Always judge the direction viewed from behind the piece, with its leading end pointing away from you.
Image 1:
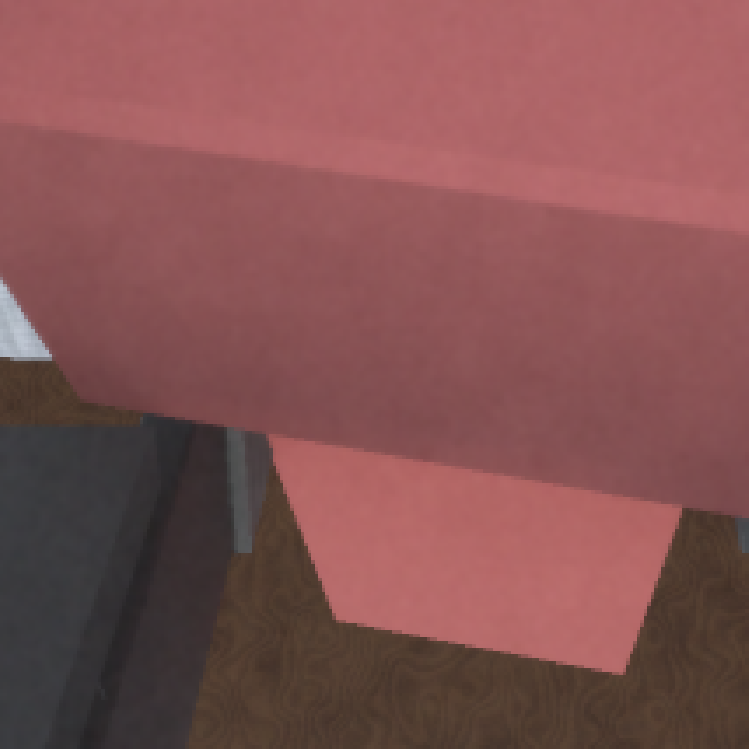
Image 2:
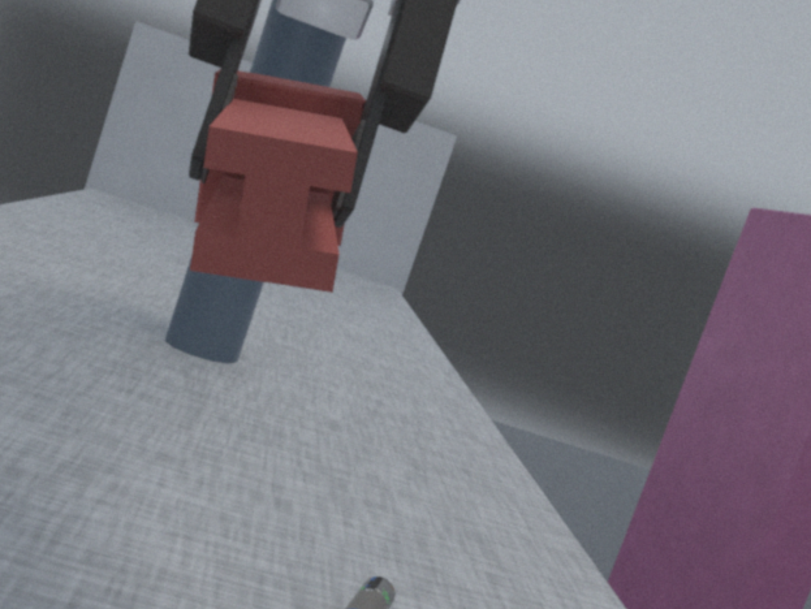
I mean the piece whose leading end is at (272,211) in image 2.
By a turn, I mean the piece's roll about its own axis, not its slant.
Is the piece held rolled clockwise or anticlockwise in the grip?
Clockwise

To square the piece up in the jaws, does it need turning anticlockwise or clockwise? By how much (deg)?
9.2 degrees anticlockwise
